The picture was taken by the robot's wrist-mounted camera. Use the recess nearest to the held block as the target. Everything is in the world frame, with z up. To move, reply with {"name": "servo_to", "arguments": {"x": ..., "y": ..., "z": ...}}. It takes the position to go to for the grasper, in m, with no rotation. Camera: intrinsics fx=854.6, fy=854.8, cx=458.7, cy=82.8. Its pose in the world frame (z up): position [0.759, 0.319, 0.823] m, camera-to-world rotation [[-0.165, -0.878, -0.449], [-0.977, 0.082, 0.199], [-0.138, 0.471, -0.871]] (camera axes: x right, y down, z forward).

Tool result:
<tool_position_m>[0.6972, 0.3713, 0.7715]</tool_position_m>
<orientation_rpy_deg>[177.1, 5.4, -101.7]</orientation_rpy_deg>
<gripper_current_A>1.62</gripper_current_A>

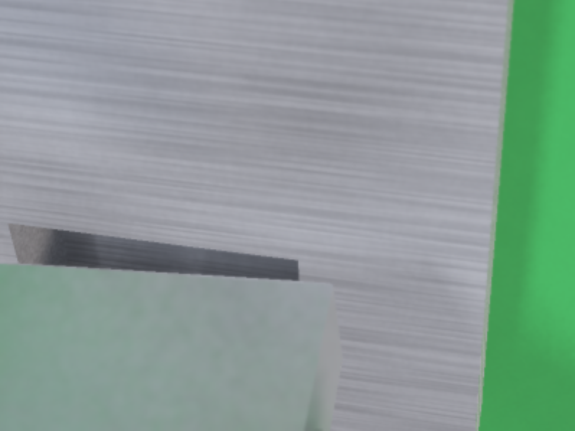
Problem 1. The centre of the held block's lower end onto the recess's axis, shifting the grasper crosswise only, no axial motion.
{"name": "servo_to", "arguments": {"x": 0.6843, "y": 0.3852, "z": 0.7715}}
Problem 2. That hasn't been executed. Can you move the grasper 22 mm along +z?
{"name": "servo_to", "arguments": {"x": 0.6972, "y": 0.3713, "z": 0.7935}}
